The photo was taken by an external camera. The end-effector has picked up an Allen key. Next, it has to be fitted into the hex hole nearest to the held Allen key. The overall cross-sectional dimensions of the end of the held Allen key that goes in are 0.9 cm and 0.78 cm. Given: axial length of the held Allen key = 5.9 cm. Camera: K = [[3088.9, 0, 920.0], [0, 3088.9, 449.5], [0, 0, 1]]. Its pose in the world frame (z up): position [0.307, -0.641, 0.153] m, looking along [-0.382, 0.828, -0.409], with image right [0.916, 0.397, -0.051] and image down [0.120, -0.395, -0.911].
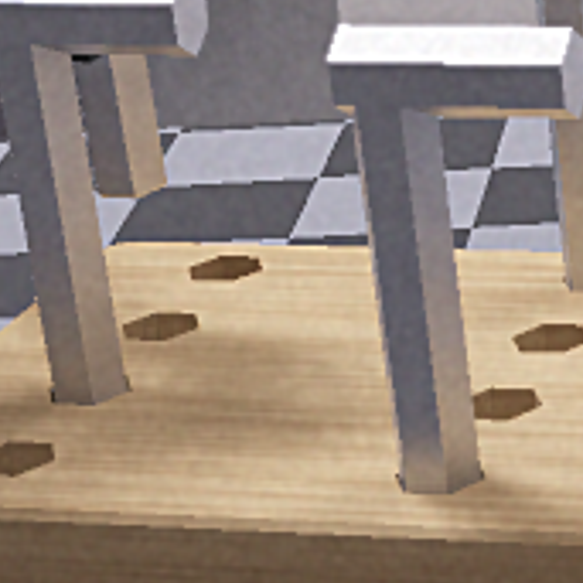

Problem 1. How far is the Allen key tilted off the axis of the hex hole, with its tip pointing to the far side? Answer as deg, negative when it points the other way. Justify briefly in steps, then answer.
Tip at (131, 185)
10 mm back along its center line: (116, 104)
If it were straight, that would be at (117, 102)
The difference has a component of 2.2 px to the near side
At about 2.53 px/mm, that's 2.2 / 2.53 = 0.9 mm
Its back end leans asin(0.9 / 10) = 5° that way, so its tip points to the far side
Answer: 5

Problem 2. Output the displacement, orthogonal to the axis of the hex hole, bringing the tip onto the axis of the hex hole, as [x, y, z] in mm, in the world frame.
[0.7, 0.2, 0.0]

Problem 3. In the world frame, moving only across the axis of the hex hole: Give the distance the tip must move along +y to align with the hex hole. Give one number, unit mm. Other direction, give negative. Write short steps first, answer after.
Move right ≈ 0.7 mm, along [0.77, 0.63, 0.00]
Move to the far side ≈ -0.3 mm, along [-0.63, 0.77, 0.00]
y: 0.7 × 0.63 + -0.3 × 0.77 = 0.2 mm
Answer: 0.2

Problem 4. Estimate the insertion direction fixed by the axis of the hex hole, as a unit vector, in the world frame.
[0.00, 0.00, -1.00]

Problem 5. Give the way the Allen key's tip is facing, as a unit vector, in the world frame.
[-0.04, 0.08, -1.00]
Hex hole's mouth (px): (160, 326)
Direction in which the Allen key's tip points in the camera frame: [0.04, 0.87, 0.49]
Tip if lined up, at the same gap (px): (137, 185)
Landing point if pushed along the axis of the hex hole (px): (154, 326)
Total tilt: 5 deg
